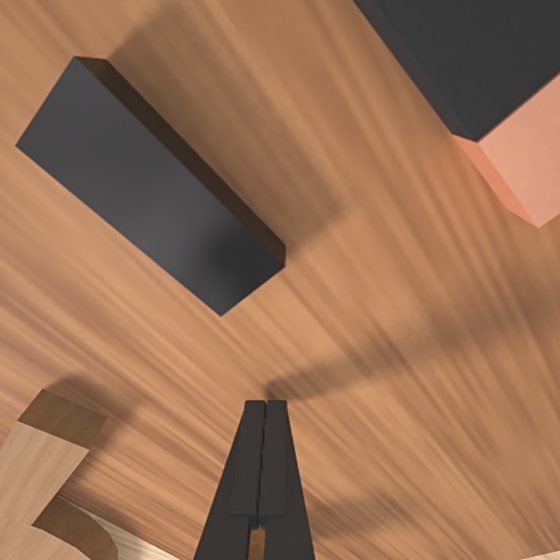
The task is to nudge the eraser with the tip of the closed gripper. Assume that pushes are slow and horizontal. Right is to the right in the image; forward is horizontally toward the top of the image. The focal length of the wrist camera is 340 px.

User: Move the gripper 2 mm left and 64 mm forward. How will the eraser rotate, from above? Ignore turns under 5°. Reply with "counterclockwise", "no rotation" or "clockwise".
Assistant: counterclockwise

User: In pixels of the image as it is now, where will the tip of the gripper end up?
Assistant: (255, 247)

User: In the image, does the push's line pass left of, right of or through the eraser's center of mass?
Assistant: Right of it

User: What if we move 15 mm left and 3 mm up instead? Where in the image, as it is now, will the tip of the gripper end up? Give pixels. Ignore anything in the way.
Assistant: (224, 414)

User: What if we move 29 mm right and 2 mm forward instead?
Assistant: (346, 406)

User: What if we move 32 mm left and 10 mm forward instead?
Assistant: (173, 387)

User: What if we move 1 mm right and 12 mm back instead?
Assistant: (269, 430)

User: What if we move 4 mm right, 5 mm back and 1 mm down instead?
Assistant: (278, 415)
